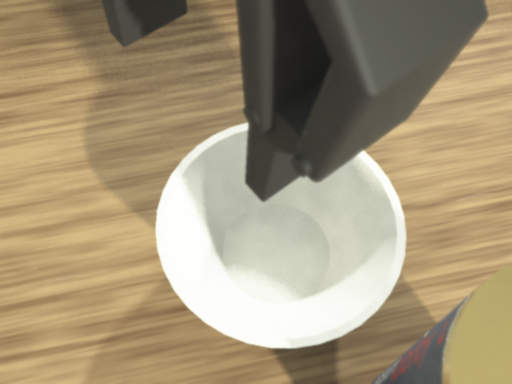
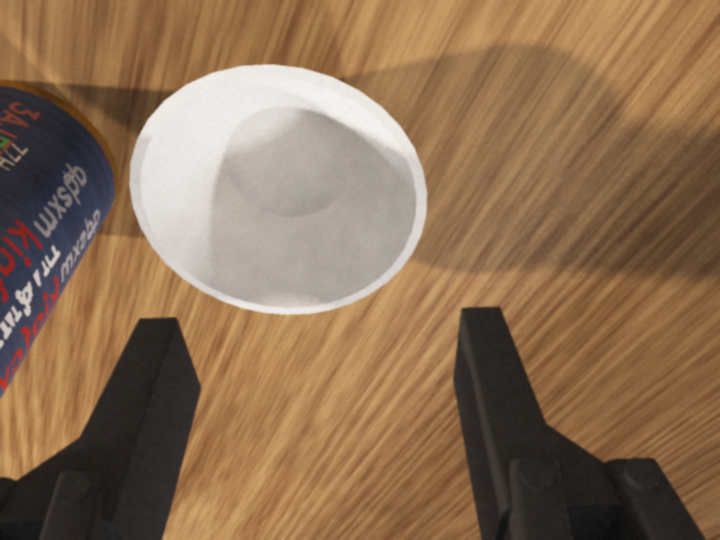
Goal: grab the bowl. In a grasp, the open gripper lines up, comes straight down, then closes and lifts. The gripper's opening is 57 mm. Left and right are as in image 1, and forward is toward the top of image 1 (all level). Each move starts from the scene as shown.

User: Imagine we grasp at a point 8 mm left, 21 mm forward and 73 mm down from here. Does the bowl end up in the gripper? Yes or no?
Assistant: No

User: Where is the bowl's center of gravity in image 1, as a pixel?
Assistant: (278, 241)

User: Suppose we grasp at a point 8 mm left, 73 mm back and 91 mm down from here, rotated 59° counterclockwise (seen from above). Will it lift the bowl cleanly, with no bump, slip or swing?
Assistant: No
